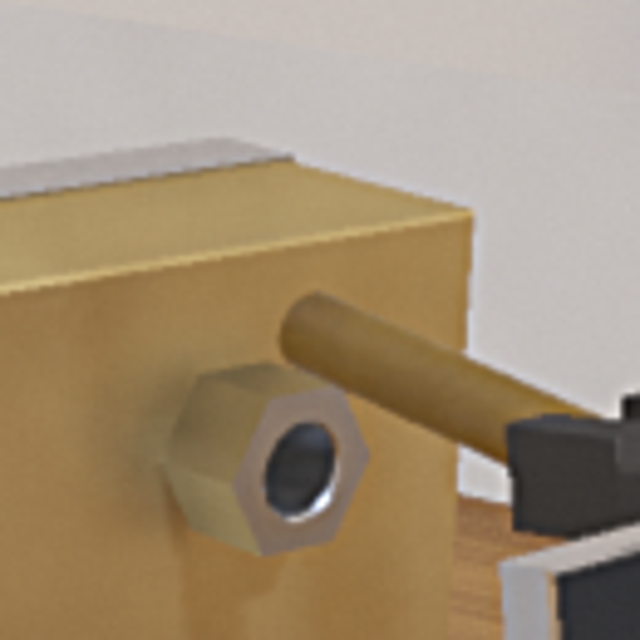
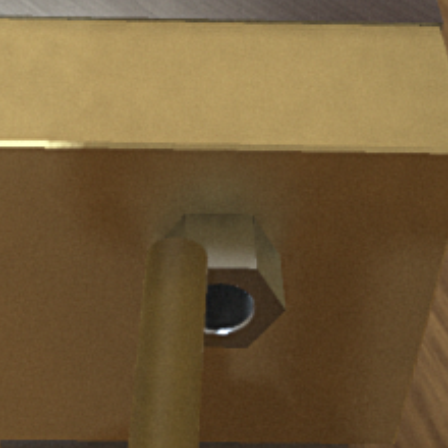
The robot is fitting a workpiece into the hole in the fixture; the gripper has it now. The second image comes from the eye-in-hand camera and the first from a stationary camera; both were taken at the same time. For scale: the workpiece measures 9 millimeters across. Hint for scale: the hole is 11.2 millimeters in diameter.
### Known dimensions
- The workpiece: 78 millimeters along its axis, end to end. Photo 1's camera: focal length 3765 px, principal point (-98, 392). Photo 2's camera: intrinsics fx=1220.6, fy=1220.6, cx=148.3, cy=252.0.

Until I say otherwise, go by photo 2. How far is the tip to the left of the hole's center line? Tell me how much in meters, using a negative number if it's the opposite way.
0.0060

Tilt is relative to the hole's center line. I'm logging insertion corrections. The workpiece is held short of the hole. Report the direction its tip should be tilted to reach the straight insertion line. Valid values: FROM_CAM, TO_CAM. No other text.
FROM_CAM

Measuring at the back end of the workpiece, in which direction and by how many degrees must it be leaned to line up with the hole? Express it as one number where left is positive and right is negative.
-4.3°

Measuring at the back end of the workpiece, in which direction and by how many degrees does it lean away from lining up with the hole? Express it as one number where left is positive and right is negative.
+4.3°

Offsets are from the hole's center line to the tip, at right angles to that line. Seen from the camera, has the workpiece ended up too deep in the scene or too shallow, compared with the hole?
Too shallow

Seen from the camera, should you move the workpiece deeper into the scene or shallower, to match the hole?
Deeper
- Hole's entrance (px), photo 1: (302, 471)
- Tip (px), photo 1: (310, 330)
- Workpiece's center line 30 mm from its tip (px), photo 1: (489, 412)
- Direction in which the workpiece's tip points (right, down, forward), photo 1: [-0.54, -0.30, 0.78]
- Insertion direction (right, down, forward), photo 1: [-0.60, -0.23, 0.77]
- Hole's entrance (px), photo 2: (218, 309)
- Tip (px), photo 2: (177, 257)
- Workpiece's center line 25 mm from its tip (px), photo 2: (166, 399)
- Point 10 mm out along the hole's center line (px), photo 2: (220, 356)
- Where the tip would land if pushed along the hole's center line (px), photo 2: (176, 220)
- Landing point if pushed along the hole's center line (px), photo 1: (261, 315)

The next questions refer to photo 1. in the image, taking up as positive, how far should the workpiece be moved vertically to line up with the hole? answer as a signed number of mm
-15.4 mm

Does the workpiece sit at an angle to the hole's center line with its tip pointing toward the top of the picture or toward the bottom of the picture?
Up

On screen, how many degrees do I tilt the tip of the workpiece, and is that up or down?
5.2°, down
